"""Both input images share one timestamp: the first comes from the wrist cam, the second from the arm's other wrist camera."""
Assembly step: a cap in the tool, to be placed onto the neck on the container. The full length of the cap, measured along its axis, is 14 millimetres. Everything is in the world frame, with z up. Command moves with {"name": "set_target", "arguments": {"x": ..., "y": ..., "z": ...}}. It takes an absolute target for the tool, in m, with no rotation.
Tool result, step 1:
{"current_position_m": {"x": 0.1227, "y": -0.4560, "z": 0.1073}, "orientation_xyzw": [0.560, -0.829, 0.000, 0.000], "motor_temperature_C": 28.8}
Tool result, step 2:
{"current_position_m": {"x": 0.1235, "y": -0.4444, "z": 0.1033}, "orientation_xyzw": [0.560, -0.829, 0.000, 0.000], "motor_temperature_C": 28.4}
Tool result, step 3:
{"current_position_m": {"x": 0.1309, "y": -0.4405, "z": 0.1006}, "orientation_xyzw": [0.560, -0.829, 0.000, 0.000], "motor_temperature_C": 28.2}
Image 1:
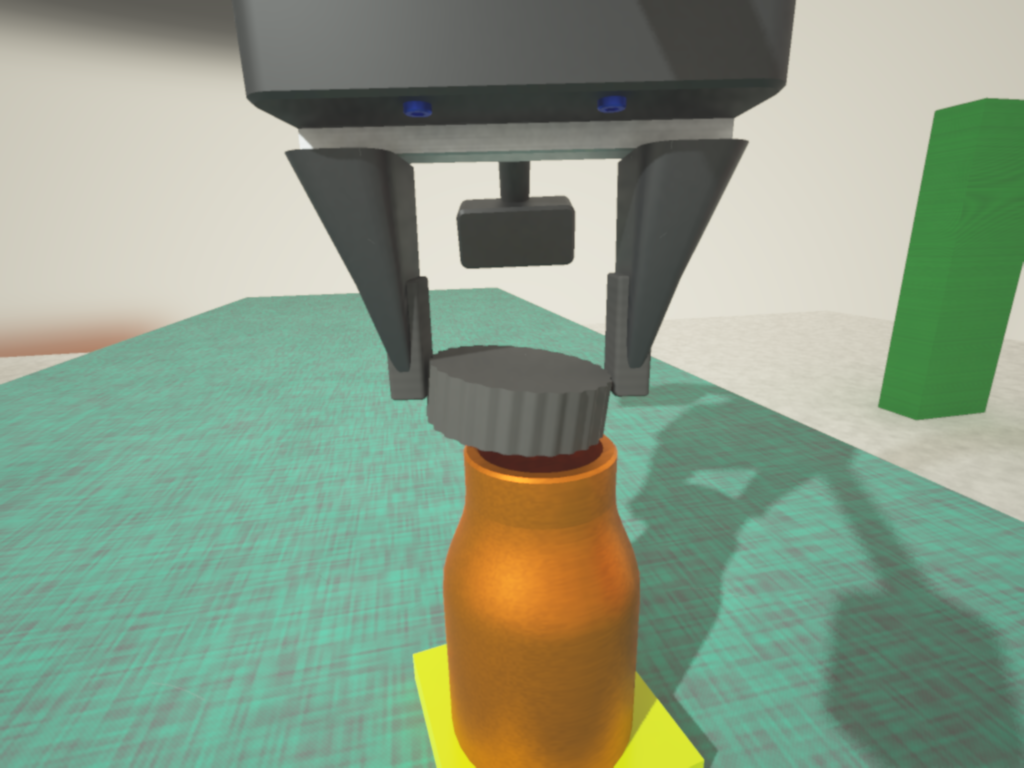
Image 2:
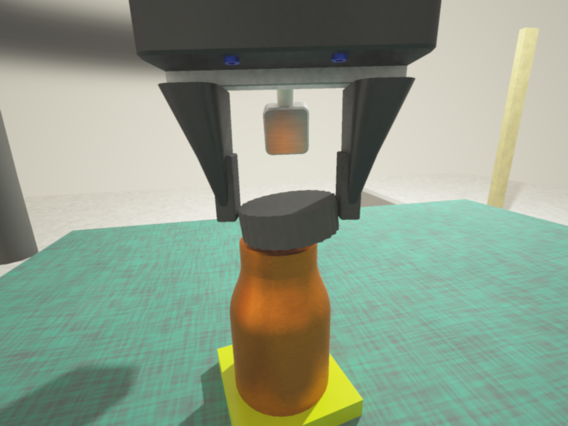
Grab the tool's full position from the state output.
{"x": 0.1309, "y": -0.4405, "z": 0.1006}
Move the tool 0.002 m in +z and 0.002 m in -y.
{"name": "set_target", "arguments": {"x": 0.1309, "y": -0.4425, "z": 0.1026}}
